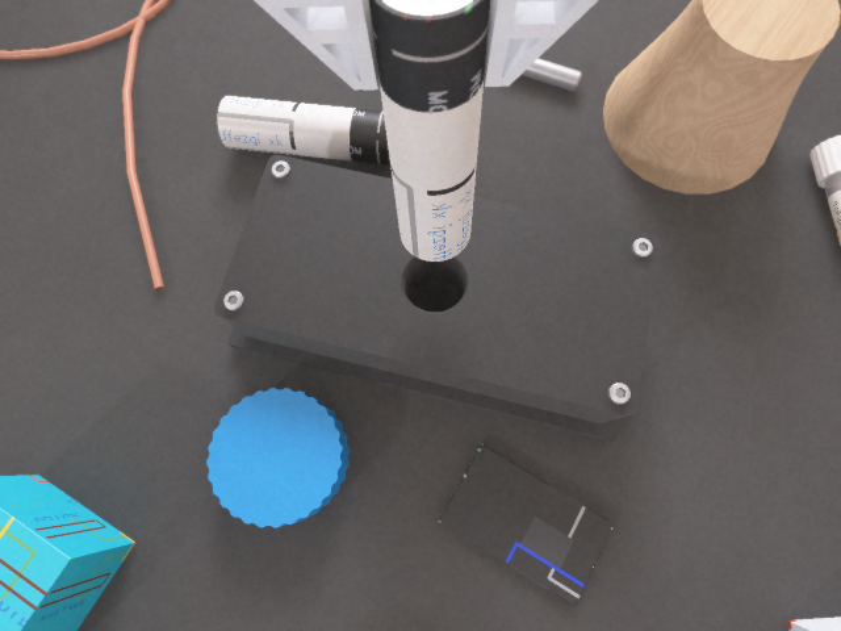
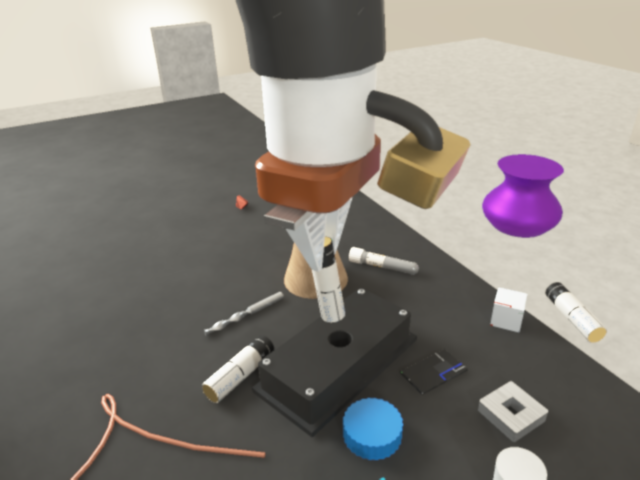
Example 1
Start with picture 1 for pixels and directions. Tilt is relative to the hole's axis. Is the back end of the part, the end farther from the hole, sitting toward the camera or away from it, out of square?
Away from it
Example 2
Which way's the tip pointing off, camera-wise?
Toward the camera.
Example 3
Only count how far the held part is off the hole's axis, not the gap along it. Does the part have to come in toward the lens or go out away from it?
in
